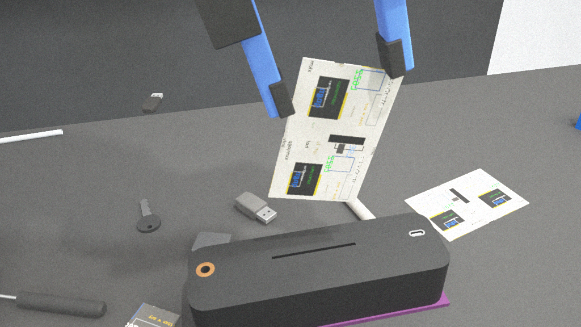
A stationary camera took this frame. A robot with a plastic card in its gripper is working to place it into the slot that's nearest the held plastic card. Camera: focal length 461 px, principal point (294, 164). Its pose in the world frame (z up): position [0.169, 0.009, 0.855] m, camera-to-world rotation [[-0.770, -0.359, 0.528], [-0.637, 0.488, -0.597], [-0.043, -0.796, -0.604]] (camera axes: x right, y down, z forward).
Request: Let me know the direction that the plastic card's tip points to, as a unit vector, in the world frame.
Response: [0.17, 0.21, -0.96]

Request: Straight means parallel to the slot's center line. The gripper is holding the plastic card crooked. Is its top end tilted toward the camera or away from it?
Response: away

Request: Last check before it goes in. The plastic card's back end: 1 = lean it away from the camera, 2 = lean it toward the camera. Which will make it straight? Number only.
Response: 2

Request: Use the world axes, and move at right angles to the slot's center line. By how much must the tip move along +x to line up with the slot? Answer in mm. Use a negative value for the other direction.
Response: -1

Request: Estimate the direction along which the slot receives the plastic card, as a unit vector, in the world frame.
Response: [0.00, 0.00, -1.00]

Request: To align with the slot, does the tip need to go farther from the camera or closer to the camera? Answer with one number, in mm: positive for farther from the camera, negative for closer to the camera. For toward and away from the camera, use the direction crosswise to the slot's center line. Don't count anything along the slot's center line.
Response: -2

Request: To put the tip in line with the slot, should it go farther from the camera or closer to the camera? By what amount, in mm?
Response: Closer, 2 mm

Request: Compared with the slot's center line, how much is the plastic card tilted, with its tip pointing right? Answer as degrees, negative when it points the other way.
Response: -15

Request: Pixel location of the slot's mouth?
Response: (314, 250)

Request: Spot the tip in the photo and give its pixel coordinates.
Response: (312, 199)

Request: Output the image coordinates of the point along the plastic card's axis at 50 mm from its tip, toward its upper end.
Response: (335, 127)

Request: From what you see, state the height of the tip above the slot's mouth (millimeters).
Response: 42 mm

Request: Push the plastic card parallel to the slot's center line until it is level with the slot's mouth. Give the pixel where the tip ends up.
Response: (313, 248)
